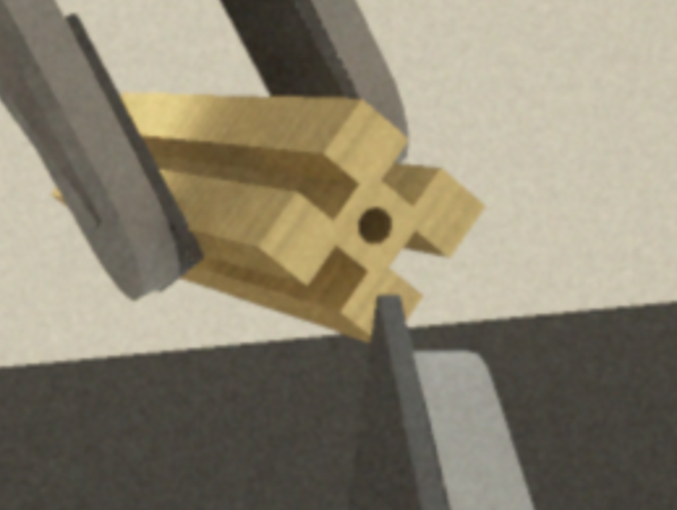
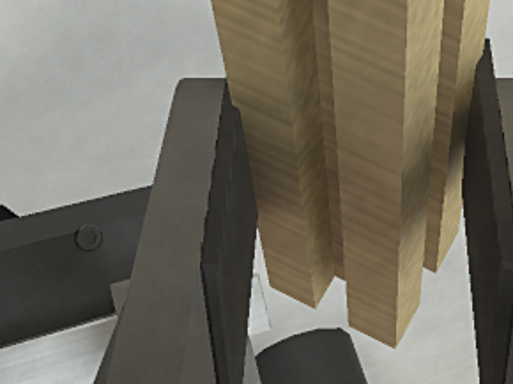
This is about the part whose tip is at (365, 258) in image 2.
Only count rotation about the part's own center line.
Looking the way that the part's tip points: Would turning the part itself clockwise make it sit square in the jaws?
No
